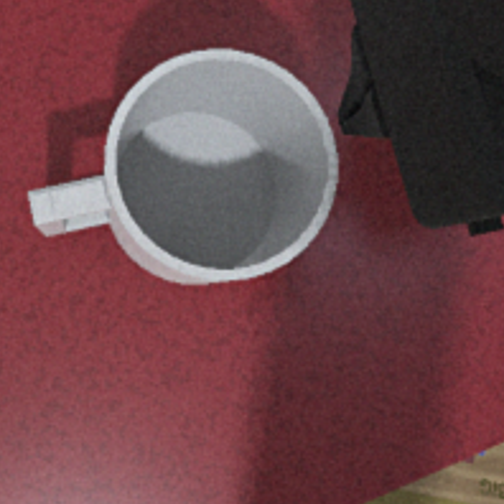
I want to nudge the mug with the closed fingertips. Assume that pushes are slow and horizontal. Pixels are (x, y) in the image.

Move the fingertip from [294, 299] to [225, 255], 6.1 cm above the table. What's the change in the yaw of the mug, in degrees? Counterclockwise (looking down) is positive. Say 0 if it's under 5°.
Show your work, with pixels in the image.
In the image, it goes mostly left.
The center of mass is at [188, 185]. Projected to the push's height, it's at [193, 179].
The push's line passes below the center of mass.
Pushing left, below the center of mass, turns it clockwise.
Answer: -16
